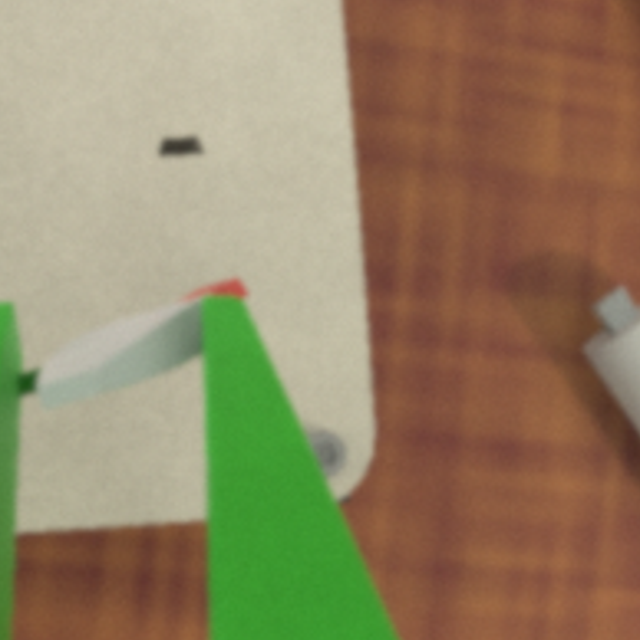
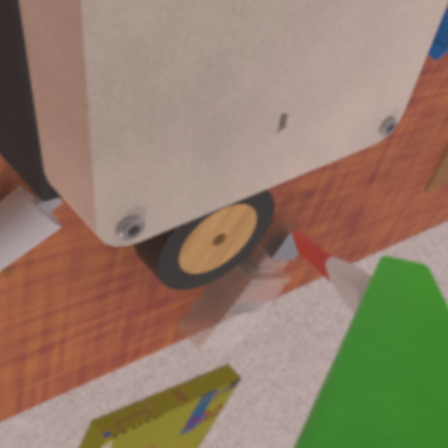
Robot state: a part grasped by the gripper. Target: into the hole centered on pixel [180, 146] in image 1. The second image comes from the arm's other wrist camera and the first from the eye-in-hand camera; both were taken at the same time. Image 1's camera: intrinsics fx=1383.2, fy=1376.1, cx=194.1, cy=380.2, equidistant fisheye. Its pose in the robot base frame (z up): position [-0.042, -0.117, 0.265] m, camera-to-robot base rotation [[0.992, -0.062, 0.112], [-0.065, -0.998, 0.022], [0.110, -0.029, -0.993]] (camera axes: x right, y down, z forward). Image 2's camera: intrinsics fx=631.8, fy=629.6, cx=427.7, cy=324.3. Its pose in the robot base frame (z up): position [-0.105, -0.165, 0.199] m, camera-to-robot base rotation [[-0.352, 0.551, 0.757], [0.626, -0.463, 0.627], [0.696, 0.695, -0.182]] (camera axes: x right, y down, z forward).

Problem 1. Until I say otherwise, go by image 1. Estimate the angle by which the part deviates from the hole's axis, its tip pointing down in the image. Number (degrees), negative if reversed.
-14

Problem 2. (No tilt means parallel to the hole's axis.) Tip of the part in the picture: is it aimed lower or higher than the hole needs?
higher

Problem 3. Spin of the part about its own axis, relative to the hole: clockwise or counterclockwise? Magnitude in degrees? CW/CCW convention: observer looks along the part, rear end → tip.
Counterclockwise, 14°

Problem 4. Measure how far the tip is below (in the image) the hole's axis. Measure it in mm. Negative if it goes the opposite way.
16

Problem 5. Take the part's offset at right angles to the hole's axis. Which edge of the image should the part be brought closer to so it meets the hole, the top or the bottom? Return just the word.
top

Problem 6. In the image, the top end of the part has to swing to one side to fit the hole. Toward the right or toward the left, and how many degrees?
Toward the right, 21°
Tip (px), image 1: [222, 291]
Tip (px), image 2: [298, 239]
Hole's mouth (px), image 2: [282, 122]
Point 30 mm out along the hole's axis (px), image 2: [394, 230]
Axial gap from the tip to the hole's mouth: 23 mm
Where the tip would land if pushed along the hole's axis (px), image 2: [207, 147]
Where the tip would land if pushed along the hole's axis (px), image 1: [190, 314]
